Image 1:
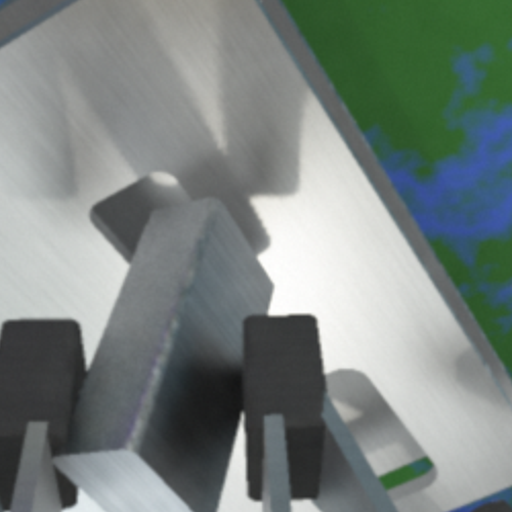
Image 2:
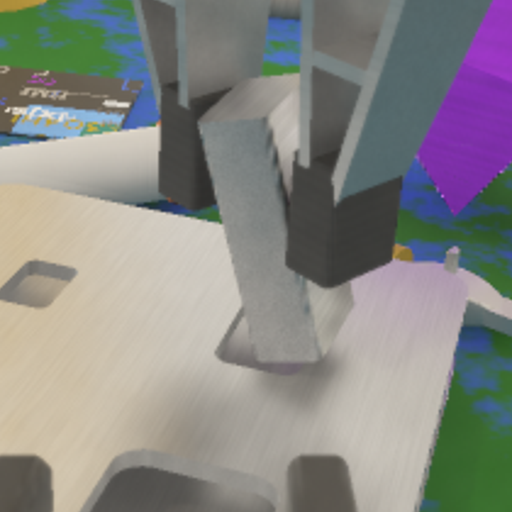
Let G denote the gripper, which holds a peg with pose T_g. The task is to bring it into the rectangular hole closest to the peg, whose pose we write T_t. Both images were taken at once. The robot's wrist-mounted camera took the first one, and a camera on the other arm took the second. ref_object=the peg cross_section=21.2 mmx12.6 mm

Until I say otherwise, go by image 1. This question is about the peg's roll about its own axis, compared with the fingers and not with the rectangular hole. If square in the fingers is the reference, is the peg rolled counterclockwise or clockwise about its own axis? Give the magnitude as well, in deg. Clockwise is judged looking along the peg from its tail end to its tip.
28 degrees counterclockwise
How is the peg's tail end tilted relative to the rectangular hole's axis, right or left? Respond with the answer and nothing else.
left
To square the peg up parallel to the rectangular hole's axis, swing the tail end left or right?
right
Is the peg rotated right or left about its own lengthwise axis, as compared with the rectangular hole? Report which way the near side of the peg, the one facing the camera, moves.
right
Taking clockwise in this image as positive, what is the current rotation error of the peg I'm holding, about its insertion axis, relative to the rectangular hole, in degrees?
+5°
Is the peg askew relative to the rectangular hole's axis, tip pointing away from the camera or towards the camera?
towards
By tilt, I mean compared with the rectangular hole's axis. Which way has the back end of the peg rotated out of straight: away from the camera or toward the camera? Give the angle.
Away from the camera, 11°
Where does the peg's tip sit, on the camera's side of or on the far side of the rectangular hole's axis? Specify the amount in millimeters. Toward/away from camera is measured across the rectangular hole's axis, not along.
1 mm to the camera's side
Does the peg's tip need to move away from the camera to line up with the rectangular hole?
yes
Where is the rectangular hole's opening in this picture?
(167, 242)
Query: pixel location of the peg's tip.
(214, 252)
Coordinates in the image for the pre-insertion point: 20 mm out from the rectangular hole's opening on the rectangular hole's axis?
(164, 325)
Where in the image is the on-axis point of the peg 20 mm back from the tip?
(181, 352)
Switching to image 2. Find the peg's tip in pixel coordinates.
(306, 330)
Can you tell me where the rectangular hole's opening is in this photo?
(270, 334)
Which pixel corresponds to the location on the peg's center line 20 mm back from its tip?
(283, 228)
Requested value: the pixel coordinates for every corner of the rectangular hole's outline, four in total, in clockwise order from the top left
(247, 295), (326, 312), (296, 378), (210, 359)
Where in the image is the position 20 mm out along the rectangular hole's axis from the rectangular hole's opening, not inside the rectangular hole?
(281, 237)
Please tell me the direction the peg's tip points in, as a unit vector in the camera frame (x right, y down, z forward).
[0.21, 0.89, 0.41]
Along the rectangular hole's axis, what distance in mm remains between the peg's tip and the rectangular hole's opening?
4 mm
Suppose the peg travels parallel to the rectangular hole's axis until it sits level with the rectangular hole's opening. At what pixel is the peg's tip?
(303, 350)
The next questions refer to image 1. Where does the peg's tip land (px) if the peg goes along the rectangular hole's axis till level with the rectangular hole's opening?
(214, 235)
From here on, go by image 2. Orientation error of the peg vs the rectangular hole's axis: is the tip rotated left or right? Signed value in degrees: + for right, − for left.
17
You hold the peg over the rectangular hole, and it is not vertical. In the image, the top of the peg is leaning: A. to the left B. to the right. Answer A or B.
A
